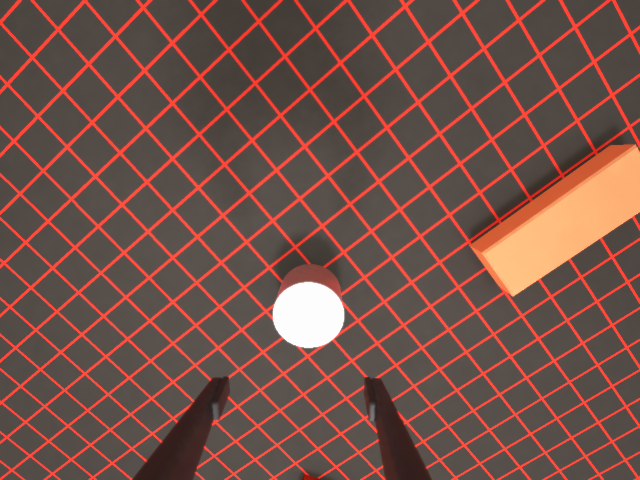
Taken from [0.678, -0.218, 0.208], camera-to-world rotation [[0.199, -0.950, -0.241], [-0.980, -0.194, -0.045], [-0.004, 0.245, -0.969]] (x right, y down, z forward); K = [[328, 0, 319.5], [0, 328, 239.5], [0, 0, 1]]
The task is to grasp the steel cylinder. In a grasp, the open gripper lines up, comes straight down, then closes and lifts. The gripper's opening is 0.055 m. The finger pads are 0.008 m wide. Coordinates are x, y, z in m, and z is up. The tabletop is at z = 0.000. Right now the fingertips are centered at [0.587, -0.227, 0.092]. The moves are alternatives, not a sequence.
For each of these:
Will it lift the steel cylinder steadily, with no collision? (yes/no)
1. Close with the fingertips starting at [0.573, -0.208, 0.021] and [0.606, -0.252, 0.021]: yes
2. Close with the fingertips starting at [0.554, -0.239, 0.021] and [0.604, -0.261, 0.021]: no
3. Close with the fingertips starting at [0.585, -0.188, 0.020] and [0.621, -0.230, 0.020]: no
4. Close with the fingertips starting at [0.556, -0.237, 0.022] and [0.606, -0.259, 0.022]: no
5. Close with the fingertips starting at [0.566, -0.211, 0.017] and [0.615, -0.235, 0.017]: yes
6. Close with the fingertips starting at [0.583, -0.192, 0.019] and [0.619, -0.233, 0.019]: no
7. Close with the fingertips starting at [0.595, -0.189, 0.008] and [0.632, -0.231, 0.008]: no
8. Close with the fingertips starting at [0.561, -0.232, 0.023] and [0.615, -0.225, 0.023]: yes
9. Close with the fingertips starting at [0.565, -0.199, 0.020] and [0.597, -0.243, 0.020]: no
